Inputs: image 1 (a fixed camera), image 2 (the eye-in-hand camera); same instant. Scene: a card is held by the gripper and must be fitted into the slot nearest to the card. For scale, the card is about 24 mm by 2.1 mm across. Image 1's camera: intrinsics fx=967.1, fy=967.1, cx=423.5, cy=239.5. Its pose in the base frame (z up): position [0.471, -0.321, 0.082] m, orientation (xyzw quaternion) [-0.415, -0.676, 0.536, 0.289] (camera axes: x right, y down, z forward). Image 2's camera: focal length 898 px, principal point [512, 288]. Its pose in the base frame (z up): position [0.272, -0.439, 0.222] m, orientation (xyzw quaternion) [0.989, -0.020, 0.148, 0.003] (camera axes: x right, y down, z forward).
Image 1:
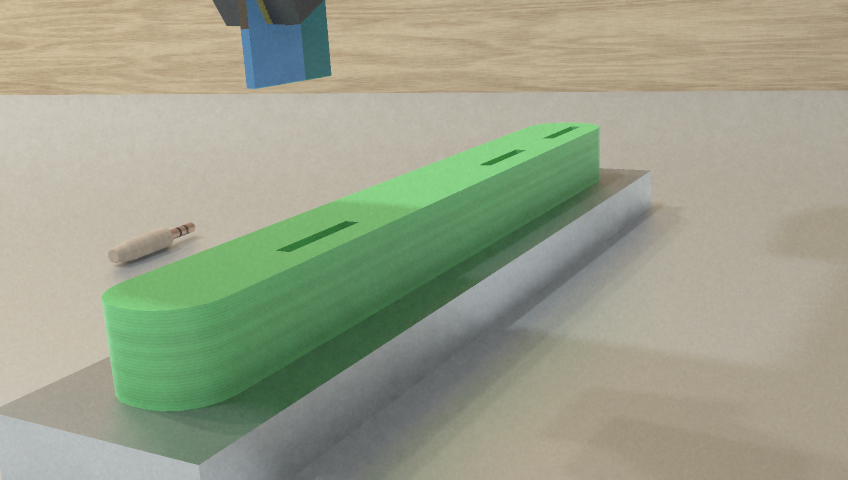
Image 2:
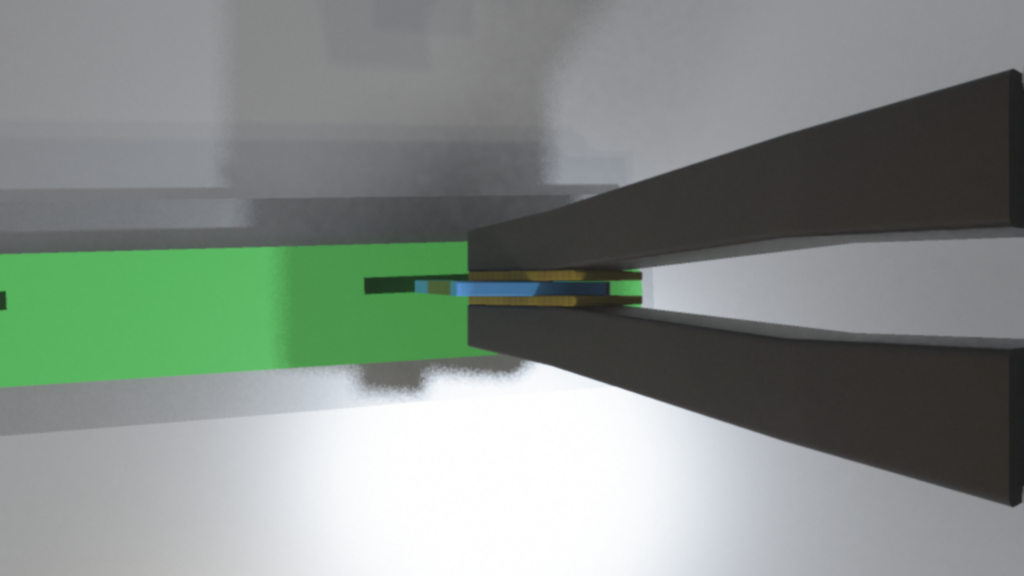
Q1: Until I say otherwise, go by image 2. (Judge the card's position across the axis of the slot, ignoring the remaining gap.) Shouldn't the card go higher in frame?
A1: Yes
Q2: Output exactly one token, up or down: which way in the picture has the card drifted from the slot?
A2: down
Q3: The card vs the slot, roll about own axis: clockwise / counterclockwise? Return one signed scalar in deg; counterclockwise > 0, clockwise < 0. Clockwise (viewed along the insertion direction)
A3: -2
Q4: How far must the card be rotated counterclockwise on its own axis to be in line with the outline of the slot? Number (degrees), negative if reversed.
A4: +2
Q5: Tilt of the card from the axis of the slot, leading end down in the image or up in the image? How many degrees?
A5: 1° up
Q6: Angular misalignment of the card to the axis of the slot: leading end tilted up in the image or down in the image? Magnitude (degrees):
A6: 1° up
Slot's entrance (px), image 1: [319, 235]
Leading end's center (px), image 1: [291, 82]
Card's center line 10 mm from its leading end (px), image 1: [286, 31]
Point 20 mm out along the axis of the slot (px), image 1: [311, 142]
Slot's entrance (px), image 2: [423, 283]
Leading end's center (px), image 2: [480, 286]
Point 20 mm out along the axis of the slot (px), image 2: [443, 283]
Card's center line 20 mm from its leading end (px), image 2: [512, 287]
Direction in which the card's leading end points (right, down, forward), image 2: [-0.29, -0.01, 0.96]
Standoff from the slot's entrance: 32.7 mm
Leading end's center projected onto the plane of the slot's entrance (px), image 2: [441, 286]
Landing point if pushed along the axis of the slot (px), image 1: [305, 239]
